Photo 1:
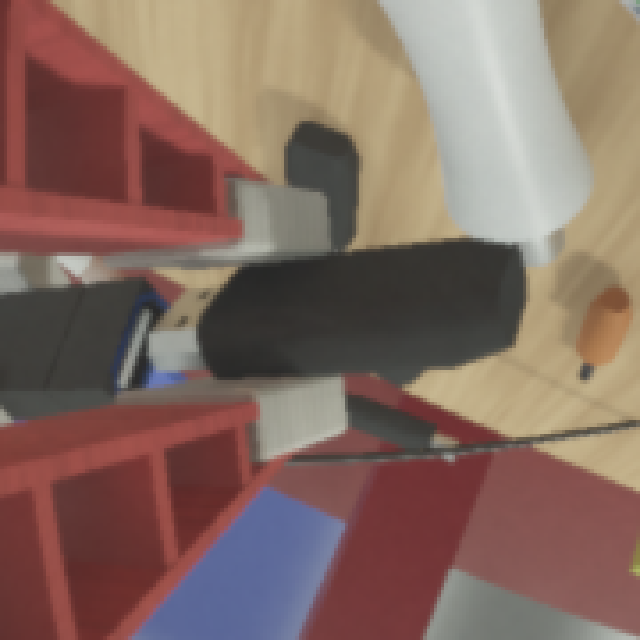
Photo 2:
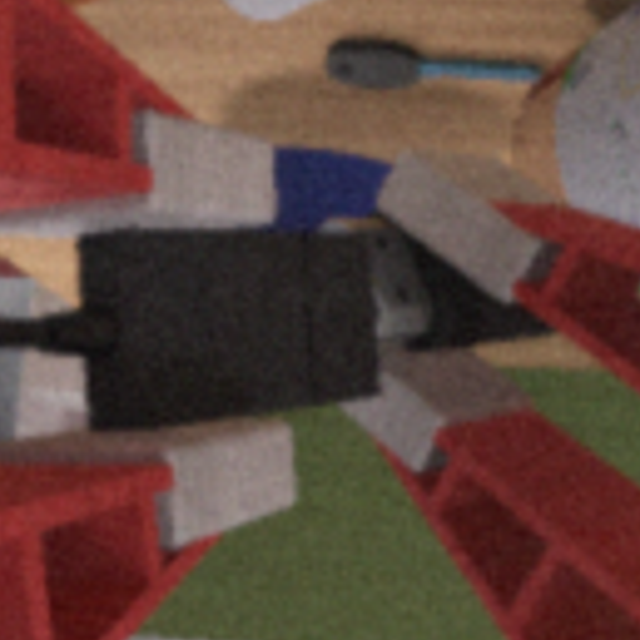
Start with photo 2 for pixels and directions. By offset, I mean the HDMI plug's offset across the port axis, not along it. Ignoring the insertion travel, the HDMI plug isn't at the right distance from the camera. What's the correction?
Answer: Bring it closer to the camera.
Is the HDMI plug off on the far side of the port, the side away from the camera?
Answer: Yes
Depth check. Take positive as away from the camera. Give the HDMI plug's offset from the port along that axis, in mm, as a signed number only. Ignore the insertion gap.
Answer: +1.6
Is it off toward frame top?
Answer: Yes
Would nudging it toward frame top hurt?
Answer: Yes
